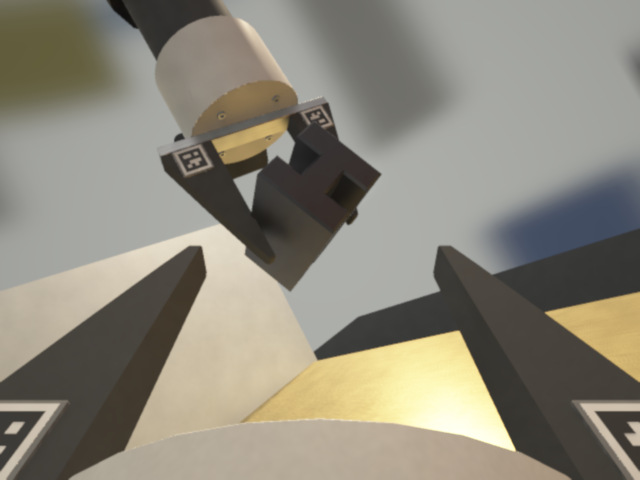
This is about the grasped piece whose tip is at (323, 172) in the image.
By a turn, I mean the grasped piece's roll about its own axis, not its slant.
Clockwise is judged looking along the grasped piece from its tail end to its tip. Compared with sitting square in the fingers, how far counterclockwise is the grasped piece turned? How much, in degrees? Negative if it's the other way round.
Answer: -22.2
